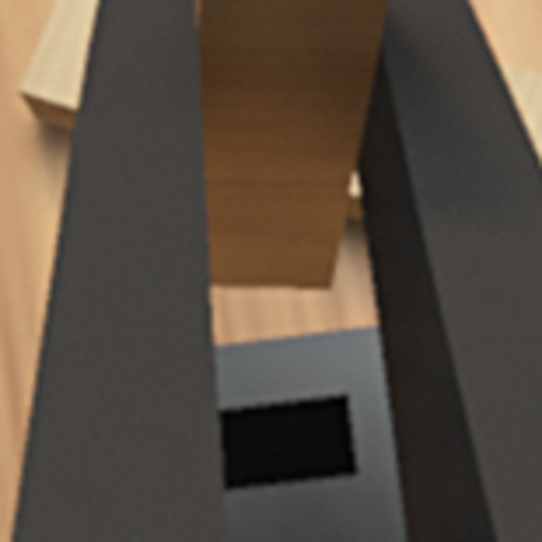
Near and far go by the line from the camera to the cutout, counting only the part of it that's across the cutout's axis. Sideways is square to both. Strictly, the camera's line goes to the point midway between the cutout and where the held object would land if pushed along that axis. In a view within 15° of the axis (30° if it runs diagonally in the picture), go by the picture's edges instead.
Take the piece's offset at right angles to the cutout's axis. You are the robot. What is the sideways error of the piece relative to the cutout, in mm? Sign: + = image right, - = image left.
+5 mm

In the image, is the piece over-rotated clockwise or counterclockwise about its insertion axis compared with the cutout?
clockwise

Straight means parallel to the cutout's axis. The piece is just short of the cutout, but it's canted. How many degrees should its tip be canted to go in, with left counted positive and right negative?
-12°

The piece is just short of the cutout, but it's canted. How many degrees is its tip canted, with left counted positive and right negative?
+12°

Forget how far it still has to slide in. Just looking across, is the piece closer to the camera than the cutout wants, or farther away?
farther away
